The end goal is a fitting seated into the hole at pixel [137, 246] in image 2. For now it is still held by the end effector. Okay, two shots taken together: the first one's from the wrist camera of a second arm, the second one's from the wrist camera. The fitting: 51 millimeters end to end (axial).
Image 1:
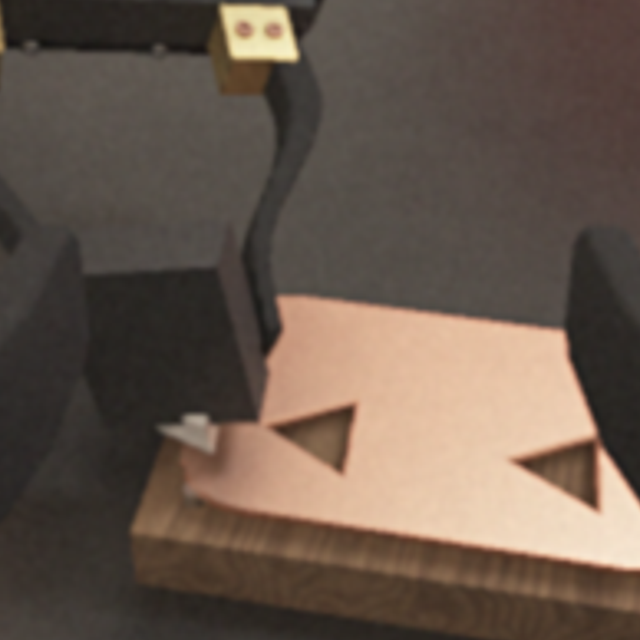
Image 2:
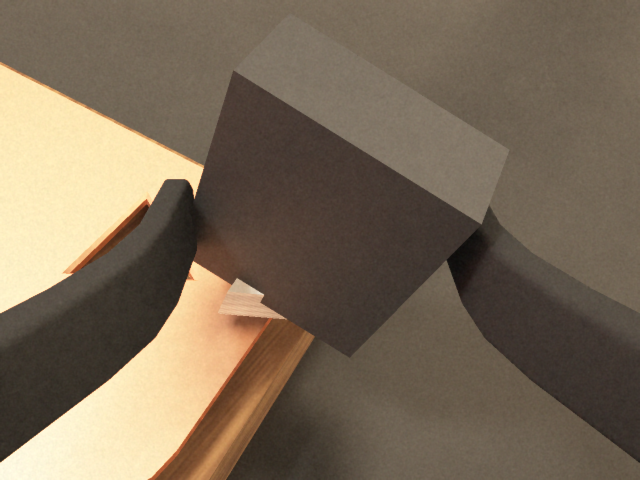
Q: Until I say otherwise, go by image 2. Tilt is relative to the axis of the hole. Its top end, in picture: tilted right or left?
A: right

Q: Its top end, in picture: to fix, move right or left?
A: left

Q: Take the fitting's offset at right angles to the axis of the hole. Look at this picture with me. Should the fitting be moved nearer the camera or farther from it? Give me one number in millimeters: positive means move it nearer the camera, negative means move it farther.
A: -11.9 mm

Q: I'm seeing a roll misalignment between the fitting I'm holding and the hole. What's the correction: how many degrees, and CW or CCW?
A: 3° CW

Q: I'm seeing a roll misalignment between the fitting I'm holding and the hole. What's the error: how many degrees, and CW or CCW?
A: 3° CCW

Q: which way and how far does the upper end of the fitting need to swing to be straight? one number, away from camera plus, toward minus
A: +5°

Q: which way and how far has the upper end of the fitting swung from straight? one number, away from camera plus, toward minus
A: -5°

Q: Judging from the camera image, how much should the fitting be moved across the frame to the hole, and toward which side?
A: 27.2 mm toward the left

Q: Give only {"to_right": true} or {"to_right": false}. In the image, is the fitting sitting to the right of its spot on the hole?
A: {"to_right": true}

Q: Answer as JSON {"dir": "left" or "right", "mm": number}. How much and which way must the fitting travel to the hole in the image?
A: {"dir": "left", "mm": 27.2}
